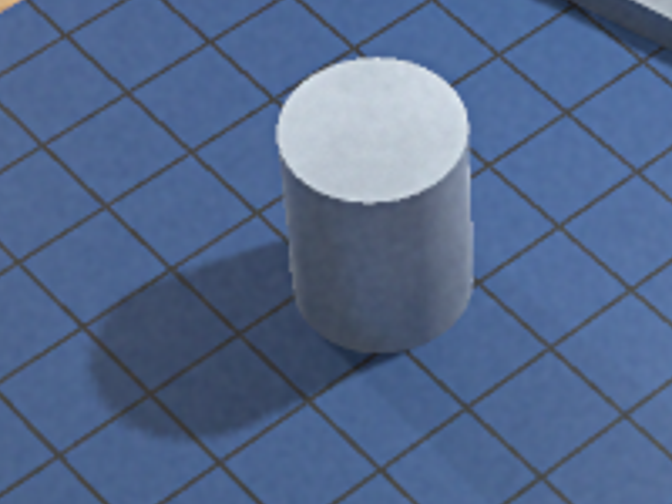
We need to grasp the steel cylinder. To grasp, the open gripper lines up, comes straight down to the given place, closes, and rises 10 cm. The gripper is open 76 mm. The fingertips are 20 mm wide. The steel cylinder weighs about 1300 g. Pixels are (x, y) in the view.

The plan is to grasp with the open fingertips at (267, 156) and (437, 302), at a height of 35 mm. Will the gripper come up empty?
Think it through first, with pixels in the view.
Way in: clear.
The fingers overlap it by 37 mm from their tips.
Width at the pads: 54 mm
Once gripped, the pads press on it head-on.
Weight: about 1300 g
Center of mass: (378, 207), 11 mm horizontally from the middle of where it's gripped
The pads can hold that.
Answer: No.
